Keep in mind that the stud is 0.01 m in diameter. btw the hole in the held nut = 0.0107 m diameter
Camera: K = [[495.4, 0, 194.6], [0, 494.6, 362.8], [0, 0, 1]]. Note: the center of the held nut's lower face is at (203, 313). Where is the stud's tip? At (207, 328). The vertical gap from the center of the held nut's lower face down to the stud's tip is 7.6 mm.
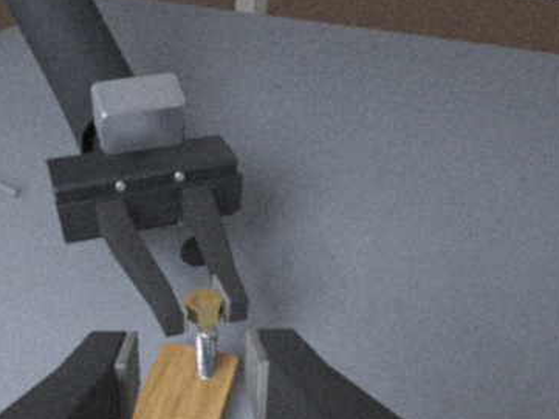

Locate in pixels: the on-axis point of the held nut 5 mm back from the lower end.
(203, 305)

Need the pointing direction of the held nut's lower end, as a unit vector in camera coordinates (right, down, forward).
[0.01, 0.65, 0.76]

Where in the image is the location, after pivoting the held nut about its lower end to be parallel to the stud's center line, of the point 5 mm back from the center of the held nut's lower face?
(203, 305)

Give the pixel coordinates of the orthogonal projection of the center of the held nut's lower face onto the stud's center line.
(207, 316)

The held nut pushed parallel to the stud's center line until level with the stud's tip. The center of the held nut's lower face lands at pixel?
(203, 325)

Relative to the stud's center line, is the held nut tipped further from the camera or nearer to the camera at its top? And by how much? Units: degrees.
0°

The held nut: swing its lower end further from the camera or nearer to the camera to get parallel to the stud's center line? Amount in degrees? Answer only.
0°

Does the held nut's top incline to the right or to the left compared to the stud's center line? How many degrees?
Left, 1°

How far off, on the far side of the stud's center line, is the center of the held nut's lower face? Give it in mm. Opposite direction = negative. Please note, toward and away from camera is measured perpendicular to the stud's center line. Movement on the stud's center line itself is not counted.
1.9

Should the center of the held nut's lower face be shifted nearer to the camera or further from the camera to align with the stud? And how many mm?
Nearer, 1.9 mm
